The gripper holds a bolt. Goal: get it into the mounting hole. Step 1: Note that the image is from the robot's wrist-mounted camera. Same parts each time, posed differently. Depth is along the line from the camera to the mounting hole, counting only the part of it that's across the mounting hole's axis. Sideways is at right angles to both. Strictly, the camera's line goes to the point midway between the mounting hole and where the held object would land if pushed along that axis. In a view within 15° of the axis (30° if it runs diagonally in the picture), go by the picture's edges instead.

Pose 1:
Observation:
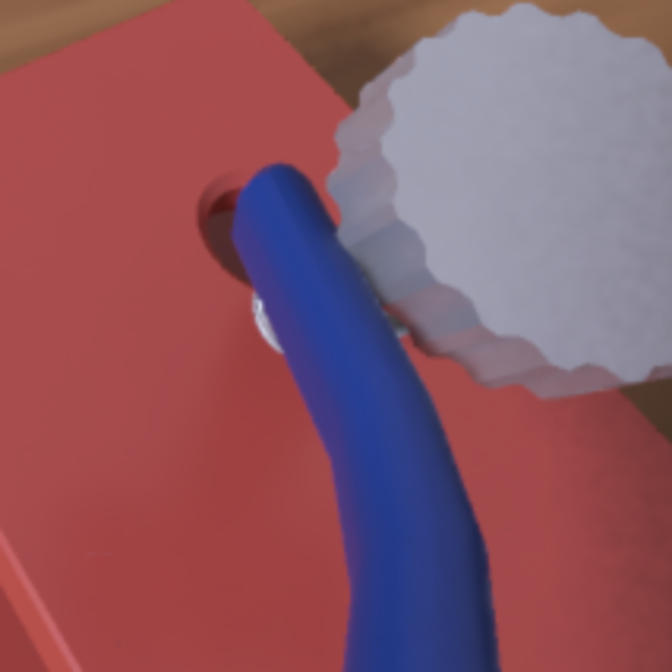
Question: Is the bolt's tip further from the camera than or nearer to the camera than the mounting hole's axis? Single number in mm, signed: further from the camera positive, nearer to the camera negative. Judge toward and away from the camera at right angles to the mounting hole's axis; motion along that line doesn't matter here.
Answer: -5.7
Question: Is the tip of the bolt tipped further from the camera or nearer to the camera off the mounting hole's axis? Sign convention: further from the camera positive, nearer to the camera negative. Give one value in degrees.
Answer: 14
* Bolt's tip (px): (301, 312)
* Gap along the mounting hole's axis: 1.4 mm

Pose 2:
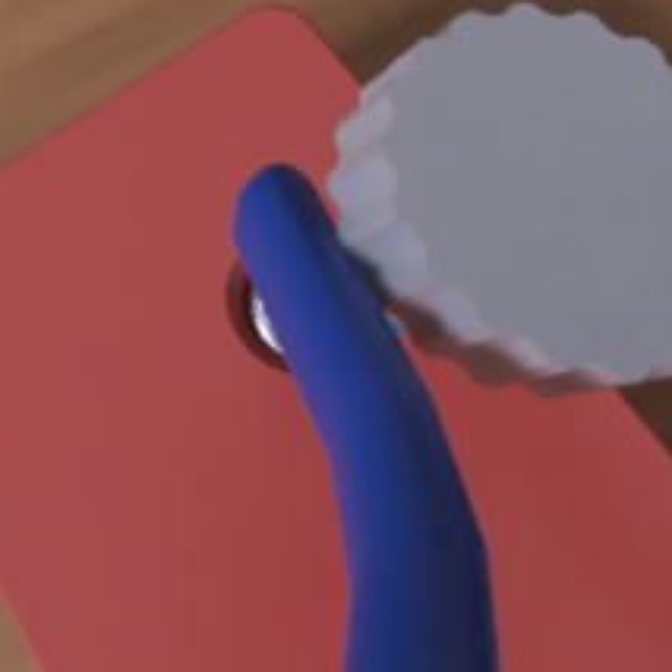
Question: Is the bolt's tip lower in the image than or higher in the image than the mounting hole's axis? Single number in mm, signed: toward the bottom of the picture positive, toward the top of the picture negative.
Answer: 1.7
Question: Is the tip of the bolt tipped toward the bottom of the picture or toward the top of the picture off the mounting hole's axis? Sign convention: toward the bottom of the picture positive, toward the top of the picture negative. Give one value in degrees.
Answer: 0
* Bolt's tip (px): (301, 312)
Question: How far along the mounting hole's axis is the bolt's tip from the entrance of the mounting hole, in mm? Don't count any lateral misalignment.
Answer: Can't tell exactly from nearly end-on: about 2 to 15 mm. A side view would settle it.

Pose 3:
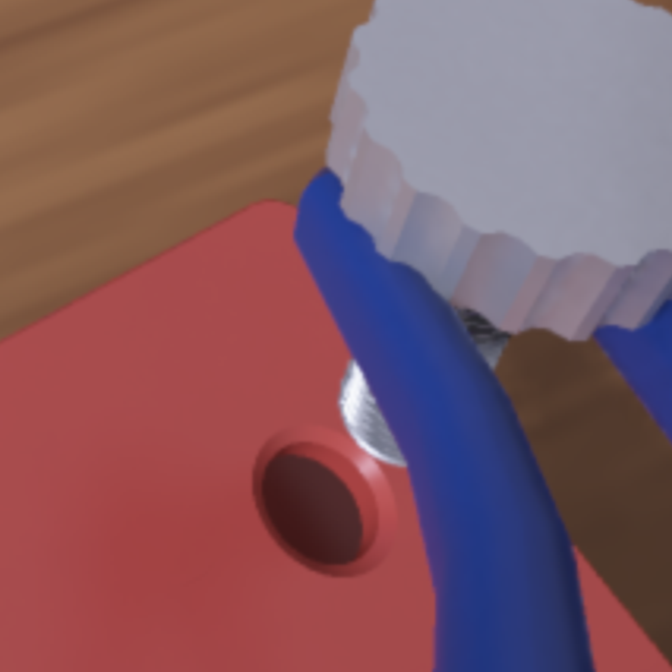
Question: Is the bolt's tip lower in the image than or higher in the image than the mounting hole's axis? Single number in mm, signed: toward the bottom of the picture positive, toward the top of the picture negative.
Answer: -2.1
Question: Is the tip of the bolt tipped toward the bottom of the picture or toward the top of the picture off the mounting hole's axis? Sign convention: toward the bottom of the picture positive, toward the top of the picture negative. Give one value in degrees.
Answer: 6
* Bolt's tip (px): (394, 414)
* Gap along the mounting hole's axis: 16.0 mm

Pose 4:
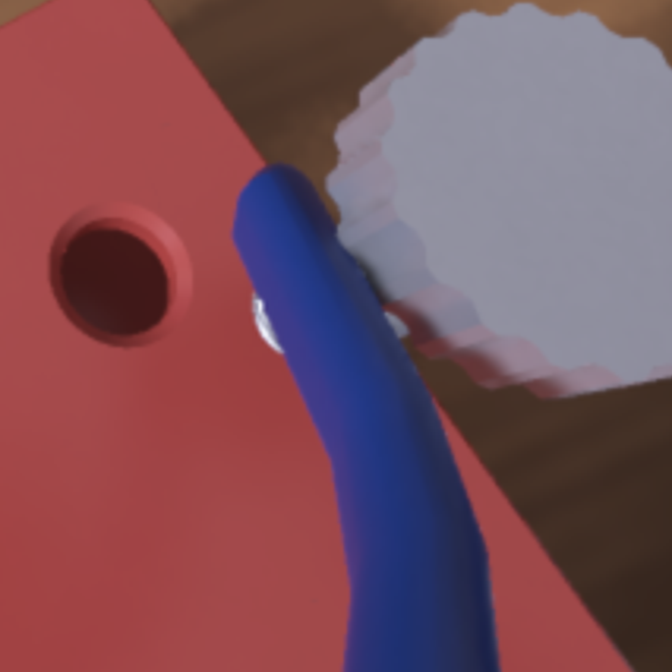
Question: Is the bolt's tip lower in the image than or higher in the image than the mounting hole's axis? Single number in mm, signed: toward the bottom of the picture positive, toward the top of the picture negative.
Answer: 3.5
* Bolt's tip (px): (301, 312)
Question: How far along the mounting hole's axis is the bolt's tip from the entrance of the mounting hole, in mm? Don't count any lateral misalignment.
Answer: Can't tell exactly from nearly end-on: about 0 to 9 mm. A side view would settle it.

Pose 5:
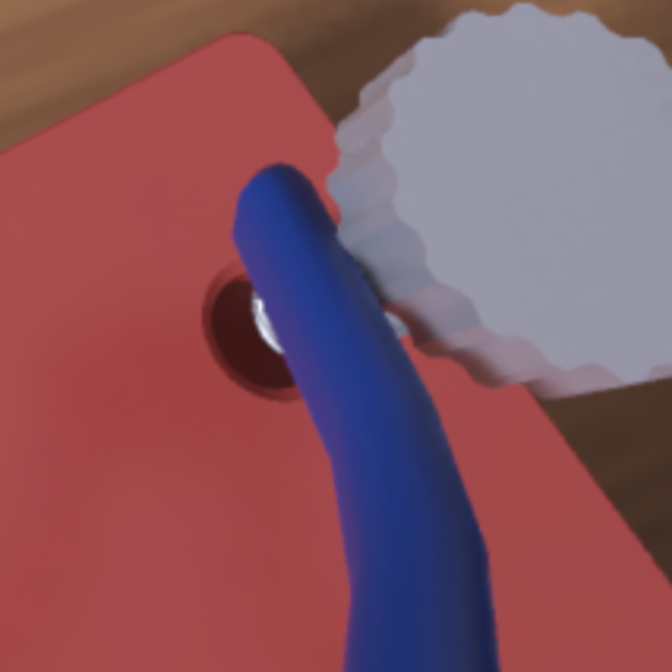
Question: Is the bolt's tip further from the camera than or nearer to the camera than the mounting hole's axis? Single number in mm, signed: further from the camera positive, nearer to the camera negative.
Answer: 0.0
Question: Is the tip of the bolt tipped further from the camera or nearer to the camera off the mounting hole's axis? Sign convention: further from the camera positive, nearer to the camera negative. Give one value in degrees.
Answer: 0
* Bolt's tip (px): (301, 312)
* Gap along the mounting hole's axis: 7.5 mm
